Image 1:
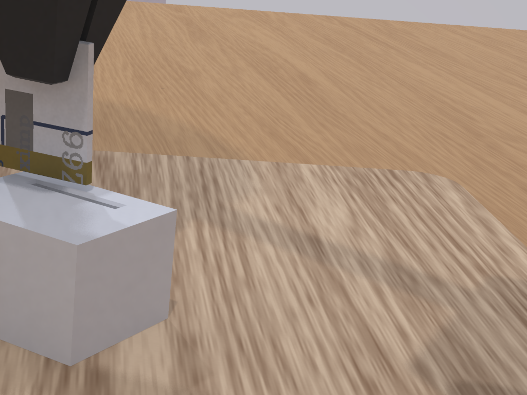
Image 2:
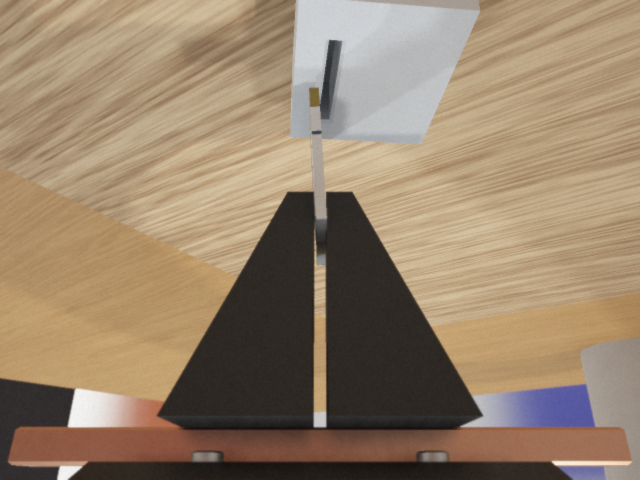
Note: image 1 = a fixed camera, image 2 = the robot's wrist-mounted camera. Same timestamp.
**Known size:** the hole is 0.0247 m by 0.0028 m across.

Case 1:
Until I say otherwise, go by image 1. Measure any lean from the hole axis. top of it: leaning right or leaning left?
left

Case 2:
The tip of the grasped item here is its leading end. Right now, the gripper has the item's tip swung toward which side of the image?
Right

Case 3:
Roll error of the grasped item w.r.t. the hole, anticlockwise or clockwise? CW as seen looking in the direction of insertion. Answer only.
Anticlockwise

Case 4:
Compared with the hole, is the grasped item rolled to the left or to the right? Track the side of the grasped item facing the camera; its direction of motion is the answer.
Right

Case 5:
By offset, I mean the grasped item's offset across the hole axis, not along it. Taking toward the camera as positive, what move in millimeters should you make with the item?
8.7 mm

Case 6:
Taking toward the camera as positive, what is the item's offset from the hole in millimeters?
-8.7 mm

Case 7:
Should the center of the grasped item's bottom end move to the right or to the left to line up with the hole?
Right

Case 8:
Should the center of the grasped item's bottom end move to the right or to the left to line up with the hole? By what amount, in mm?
Right, 6.7 mm

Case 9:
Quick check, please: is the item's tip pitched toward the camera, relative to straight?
No

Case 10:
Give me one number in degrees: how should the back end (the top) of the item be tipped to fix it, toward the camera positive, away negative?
-2°
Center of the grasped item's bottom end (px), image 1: (45, 174)
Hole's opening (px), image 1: (74, 193)
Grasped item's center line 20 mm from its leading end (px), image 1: (45, 89)
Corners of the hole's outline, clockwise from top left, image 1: (27, 182), (36, 180), (122, 205), (114, 207)
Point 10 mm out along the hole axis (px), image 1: (76, 150)
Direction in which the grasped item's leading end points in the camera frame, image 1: [-0.06, 0.95, 0.32]
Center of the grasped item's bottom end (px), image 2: (314, 121)
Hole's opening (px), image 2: (329, 86)
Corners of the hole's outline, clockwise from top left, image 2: (329, 42), (342, 43), (329, 122), (318, 121)
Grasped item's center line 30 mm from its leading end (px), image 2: (320, 235)
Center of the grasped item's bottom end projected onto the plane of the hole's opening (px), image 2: (314, 116)
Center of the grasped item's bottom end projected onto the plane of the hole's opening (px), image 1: (44, 181)

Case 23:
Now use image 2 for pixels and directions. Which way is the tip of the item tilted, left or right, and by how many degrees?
Left, 3 degrees

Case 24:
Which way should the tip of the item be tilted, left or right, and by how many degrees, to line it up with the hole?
Right, 3 degrees

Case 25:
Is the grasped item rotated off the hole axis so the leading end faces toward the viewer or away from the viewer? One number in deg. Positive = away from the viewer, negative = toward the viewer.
-1
